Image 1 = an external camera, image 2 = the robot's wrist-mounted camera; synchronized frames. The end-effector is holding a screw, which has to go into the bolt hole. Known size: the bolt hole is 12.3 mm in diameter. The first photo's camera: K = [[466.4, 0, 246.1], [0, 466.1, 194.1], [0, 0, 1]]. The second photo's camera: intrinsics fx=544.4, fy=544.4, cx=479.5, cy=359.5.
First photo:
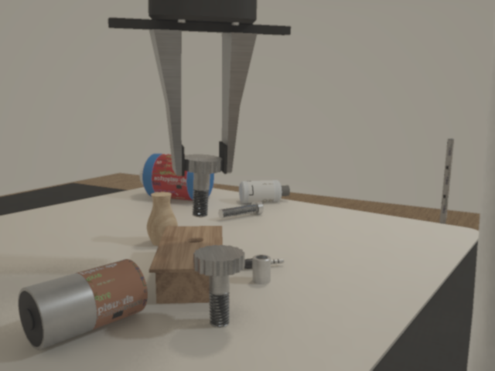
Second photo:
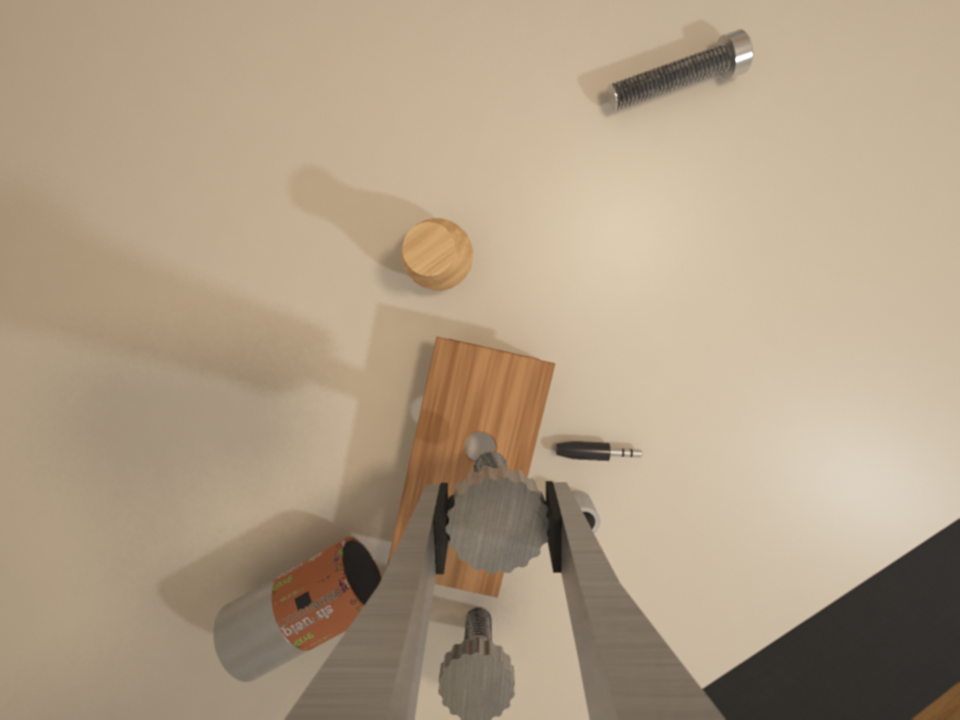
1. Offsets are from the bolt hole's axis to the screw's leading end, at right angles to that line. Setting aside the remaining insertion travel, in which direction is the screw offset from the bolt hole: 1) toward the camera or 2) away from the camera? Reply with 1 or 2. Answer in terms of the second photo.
2
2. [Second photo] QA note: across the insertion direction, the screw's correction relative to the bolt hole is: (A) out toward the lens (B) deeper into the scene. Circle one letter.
A
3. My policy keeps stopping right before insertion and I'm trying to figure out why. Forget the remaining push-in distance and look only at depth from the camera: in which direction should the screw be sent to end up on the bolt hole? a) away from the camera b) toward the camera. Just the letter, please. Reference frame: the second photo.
b
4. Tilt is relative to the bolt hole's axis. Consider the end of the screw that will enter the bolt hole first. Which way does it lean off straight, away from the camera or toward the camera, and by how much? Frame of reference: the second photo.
Toward the camera, 4°
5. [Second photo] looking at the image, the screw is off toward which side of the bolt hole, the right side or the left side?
the right side
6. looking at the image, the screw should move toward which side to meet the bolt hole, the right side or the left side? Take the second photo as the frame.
the left side
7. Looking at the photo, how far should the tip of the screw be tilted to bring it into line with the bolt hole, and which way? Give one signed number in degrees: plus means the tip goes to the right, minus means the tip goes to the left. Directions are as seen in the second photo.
3°
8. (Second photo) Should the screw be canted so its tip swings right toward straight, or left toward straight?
Right
